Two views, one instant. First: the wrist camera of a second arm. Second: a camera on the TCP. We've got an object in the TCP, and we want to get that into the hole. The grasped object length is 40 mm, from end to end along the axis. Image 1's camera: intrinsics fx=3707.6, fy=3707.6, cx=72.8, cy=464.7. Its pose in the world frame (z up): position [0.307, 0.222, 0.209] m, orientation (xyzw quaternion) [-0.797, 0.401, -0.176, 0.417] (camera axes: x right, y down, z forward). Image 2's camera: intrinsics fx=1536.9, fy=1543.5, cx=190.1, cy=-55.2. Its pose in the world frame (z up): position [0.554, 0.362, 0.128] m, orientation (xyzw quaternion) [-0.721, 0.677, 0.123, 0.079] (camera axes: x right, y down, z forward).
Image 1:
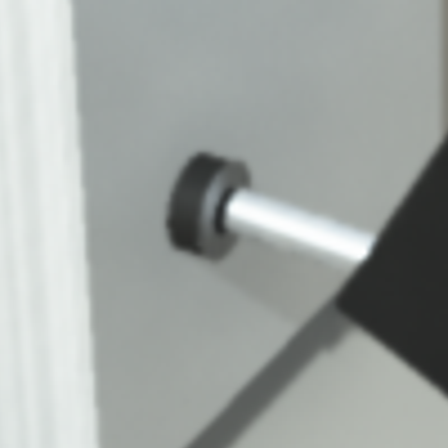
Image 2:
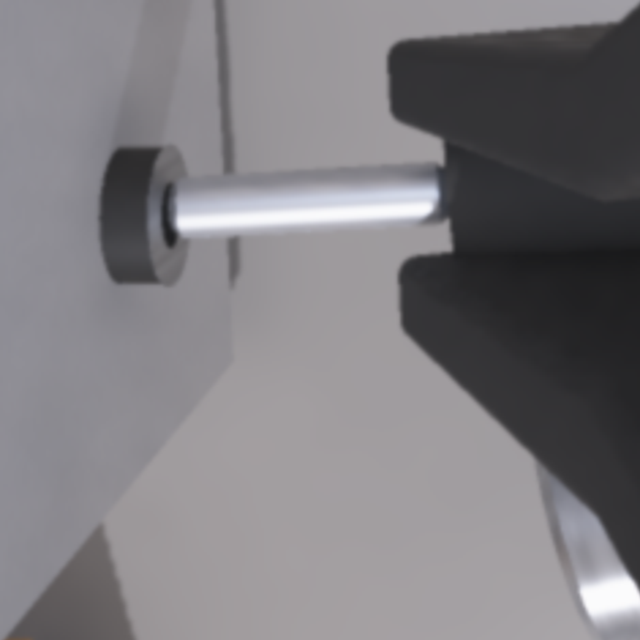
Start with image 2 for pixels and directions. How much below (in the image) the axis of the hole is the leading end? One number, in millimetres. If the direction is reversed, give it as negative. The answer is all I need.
-0.5

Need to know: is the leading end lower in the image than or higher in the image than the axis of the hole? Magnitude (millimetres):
Higher, 0.5 mm

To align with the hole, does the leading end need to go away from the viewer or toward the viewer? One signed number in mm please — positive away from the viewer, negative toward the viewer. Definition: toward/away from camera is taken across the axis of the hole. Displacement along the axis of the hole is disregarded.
0.2

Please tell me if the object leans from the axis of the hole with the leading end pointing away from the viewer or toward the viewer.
Toward

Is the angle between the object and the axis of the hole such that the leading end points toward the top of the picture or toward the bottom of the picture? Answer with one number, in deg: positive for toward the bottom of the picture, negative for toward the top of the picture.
4

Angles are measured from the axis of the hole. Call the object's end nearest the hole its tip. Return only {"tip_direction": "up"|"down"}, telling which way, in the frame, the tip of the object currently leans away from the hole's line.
{"tip_direction": "down"}
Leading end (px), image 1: [231, 208]
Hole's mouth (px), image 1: [225, 210]
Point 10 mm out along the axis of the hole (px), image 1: [324, 238]
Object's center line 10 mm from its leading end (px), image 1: [332, 243]
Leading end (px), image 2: [173, 208]
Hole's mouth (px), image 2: [170, 215]
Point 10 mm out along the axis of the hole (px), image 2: [318, 216]
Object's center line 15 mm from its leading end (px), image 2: [401, 195]
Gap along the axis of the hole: 0.3 mm
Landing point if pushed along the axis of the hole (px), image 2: [169, 208]
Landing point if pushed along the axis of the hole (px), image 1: [228, 207]

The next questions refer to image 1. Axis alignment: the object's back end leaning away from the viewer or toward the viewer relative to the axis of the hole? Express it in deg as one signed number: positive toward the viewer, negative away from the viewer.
-6

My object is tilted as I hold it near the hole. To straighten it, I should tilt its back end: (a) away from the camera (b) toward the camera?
b
